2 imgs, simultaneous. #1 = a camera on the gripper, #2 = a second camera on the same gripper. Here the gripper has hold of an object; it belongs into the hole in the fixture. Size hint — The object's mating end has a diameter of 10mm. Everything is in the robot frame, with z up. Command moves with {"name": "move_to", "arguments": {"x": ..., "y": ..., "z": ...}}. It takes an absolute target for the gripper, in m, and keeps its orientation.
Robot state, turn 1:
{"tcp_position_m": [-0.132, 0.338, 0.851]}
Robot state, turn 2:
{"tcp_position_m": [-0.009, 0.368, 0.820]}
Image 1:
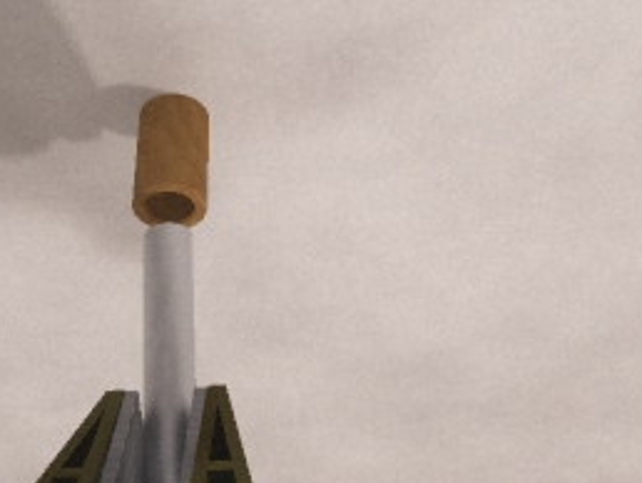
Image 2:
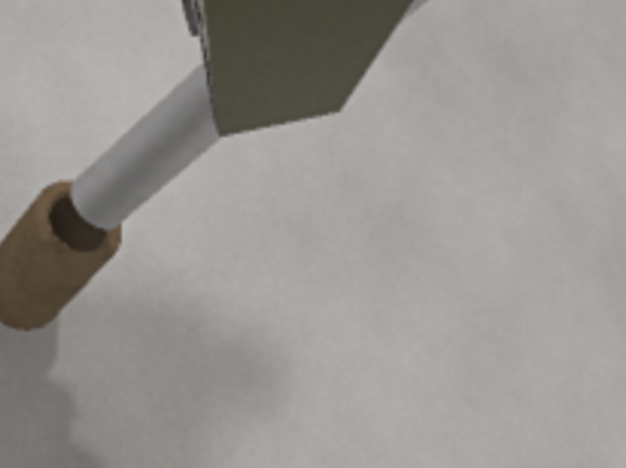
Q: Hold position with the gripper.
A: {"name": "move_to", "arguments": {"x": -0.009, "y": 0.368, "z": 0.820}}

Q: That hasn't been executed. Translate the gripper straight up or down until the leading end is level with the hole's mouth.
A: {"name": "move_to", "arguments": {"x": -0.009, "y": 0.368, "z": 0.813}}
